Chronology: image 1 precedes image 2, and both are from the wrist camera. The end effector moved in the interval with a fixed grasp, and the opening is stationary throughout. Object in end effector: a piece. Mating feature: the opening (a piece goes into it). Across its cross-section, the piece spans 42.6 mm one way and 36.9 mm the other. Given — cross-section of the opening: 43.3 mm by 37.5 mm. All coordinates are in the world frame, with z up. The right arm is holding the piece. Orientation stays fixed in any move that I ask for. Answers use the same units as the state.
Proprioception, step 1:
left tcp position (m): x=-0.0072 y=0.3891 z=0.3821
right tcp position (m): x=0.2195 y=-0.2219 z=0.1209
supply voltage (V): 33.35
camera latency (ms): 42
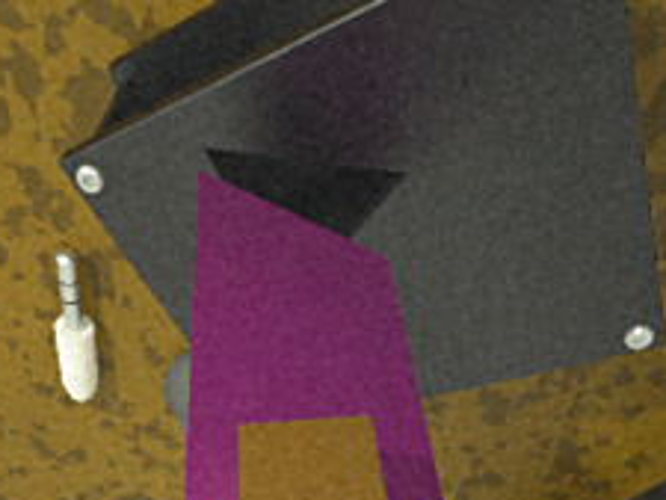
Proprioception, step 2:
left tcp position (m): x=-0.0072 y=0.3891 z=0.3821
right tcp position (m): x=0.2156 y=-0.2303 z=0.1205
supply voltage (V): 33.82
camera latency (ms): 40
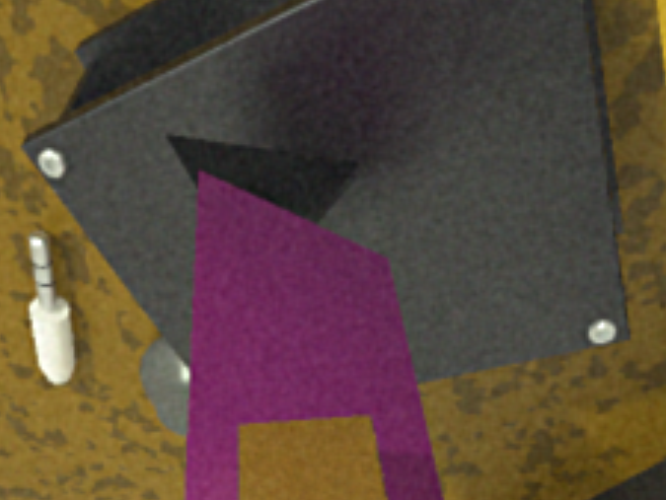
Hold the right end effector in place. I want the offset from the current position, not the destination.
x=0.0000 y=0.0000 z=0.0000
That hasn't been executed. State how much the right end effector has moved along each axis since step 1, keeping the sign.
x=-0.0039 y=-0.0084 z=-0.0004
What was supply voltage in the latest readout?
33.82 V
